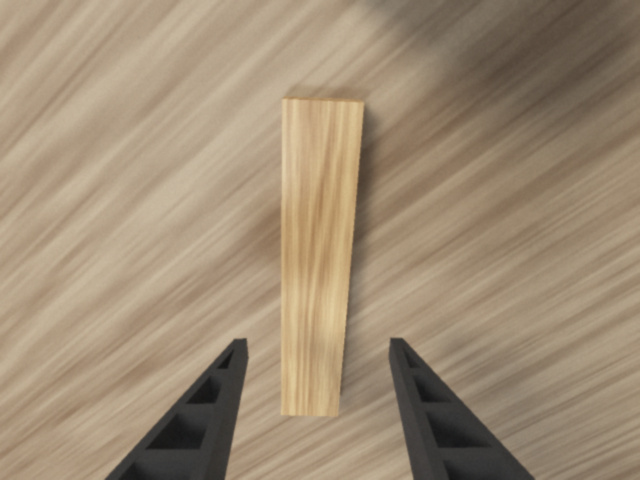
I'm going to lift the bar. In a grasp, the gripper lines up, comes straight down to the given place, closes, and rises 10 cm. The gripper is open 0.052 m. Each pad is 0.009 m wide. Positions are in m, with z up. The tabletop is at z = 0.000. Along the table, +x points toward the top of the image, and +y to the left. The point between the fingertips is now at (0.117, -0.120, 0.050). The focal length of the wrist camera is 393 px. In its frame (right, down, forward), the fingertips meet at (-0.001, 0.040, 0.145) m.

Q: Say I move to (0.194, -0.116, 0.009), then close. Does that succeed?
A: Yes.

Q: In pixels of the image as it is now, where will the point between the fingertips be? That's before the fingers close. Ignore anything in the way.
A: (305, 114)

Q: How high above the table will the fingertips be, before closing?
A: 0.009 m
